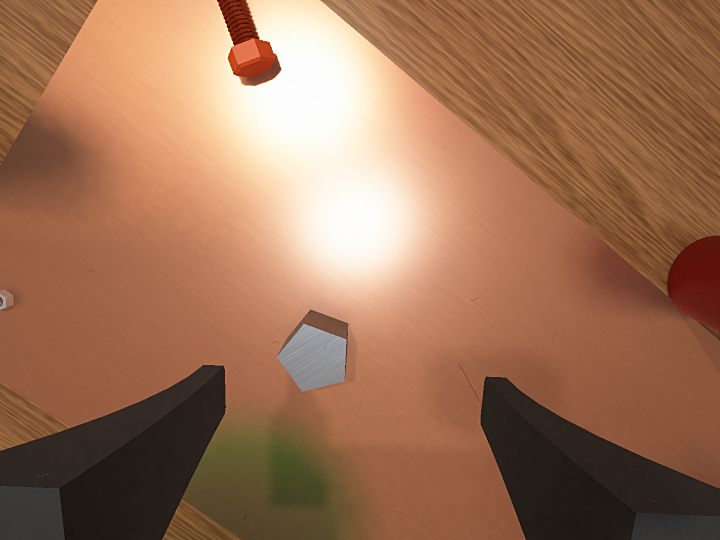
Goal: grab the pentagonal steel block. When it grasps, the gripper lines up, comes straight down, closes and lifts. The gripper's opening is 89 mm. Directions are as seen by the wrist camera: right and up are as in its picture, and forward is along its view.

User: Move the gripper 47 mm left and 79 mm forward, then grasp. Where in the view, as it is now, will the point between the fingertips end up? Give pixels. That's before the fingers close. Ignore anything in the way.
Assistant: (269, 348)

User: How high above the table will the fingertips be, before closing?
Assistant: 9 mm

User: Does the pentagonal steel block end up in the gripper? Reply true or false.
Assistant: true
